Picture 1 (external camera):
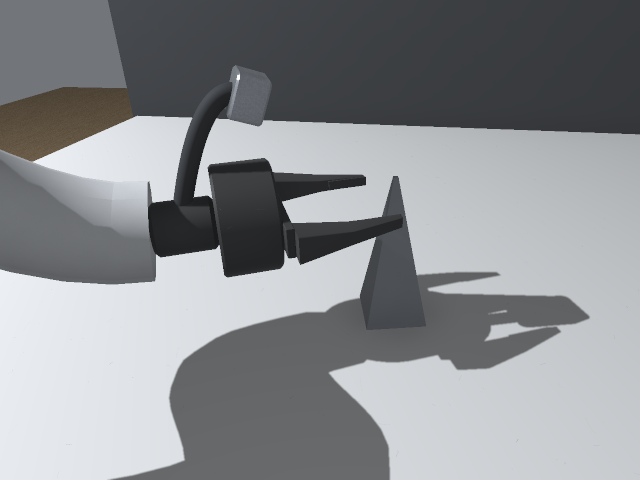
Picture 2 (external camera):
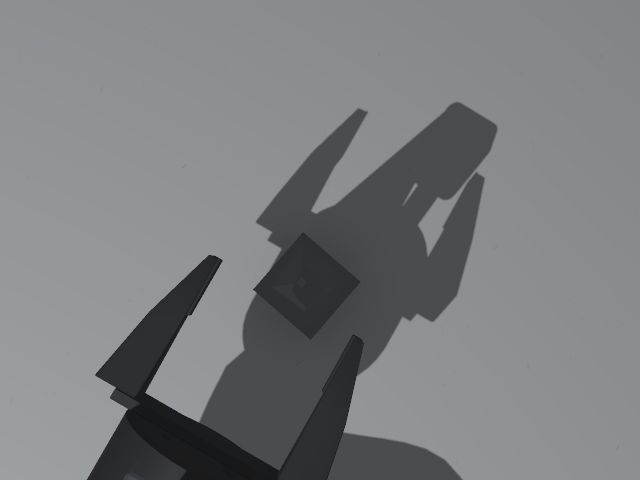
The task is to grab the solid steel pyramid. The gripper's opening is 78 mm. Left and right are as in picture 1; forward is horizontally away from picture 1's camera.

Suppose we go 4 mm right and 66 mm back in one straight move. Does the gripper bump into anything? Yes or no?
No
